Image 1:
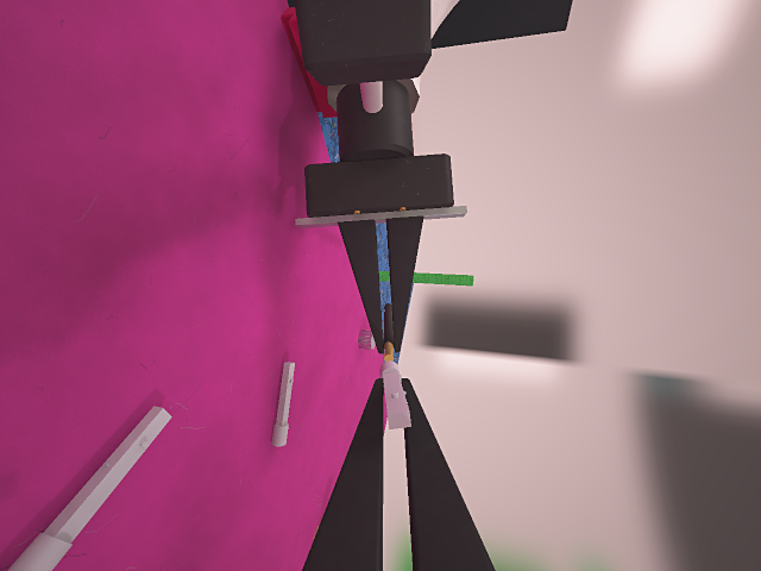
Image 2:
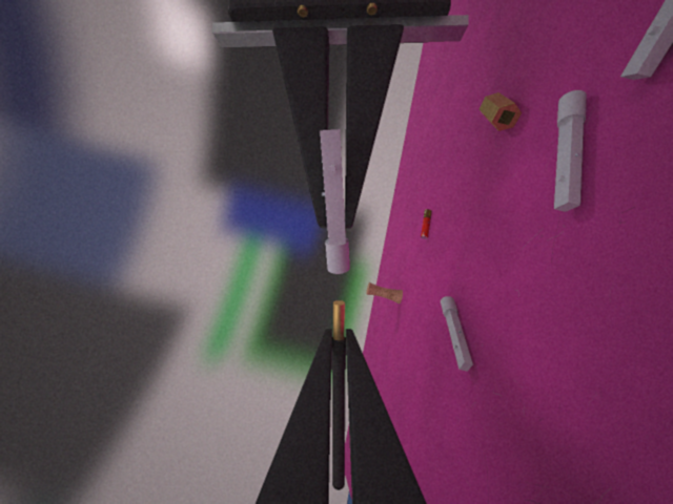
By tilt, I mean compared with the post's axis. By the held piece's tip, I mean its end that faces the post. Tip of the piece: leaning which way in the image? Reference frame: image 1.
Left
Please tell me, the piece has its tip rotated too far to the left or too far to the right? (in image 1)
Too far to the left.
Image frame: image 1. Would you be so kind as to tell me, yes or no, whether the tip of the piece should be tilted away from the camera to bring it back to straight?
No
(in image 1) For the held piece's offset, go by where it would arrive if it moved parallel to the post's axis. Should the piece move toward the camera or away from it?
away
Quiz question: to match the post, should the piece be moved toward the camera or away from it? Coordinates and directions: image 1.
Away from it
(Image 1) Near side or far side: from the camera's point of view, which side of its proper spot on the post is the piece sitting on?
Near side
